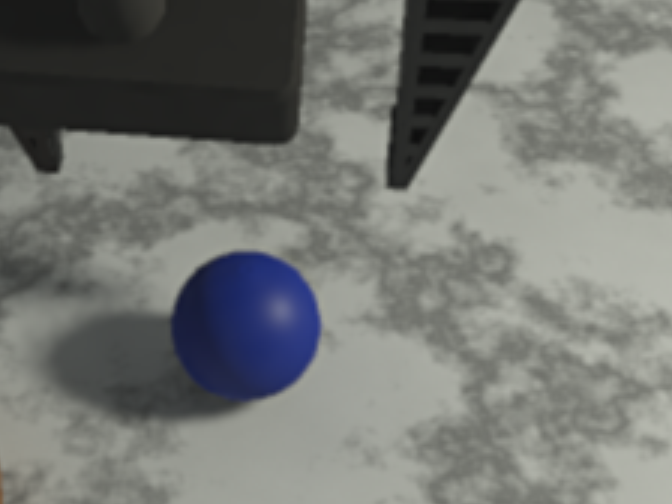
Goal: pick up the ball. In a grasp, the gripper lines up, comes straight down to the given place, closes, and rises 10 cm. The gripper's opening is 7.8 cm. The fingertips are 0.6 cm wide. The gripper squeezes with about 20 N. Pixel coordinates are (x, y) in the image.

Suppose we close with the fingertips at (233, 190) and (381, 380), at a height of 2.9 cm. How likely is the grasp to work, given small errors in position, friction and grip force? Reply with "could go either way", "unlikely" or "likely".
unlikely
